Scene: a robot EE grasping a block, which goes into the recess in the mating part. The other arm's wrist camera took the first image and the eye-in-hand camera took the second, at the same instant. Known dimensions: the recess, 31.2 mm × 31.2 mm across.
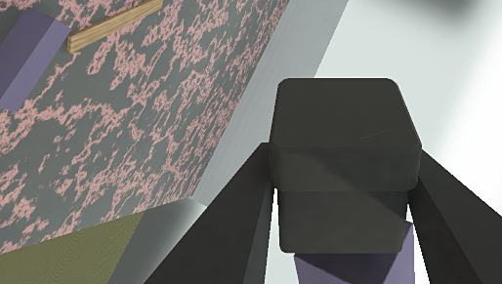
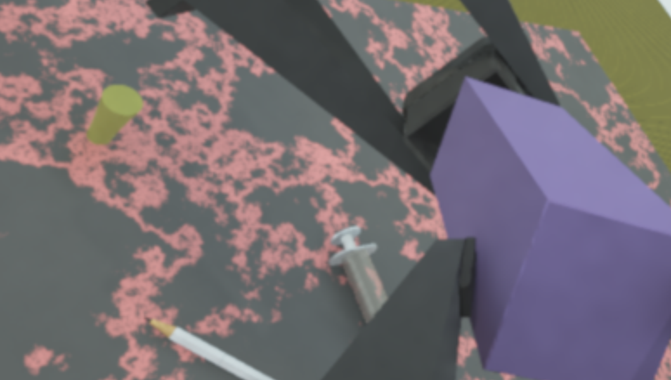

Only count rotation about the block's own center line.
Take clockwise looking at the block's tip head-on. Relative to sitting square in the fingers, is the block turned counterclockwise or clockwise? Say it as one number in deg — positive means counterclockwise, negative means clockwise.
+21
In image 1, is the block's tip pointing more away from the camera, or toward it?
toward
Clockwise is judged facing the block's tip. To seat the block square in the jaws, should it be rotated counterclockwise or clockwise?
clockwise
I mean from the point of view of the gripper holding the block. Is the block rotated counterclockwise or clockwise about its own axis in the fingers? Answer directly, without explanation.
clockwise
